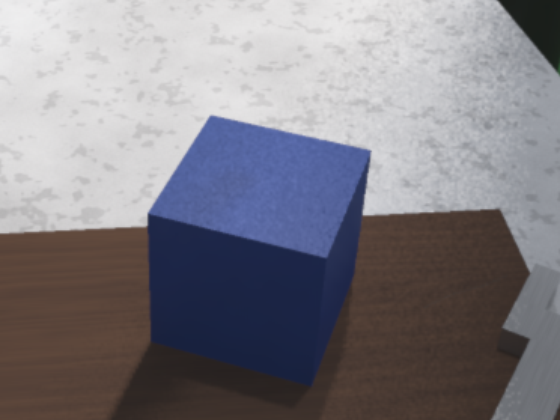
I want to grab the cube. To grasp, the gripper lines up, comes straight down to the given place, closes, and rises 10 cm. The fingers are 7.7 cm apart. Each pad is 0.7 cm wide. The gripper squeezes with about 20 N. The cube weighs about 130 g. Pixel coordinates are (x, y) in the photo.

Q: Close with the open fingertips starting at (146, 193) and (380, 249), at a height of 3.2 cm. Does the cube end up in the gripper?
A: Yes
